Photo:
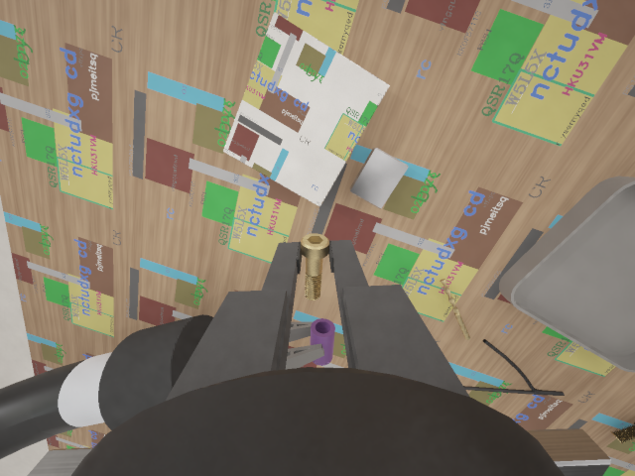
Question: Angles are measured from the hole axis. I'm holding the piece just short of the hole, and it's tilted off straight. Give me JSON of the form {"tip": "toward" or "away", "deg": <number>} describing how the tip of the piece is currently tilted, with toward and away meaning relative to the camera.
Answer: {"tip": "away", "deg": 7.1}
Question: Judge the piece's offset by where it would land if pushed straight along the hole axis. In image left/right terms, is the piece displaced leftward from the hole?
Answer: Yes
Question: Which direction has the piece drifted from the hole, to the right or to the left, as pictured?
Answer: It has drifted to the left.
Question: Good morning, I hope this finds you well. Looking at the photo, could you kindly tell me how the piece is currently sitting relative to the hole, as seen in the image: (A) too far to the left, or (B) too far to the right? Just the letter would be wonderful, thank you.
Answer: A
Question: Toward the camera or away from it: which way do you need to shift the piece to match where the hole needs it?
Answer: Toward
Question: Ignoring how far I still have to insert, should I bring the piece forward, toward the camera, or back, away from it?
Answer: I should bring it forward.
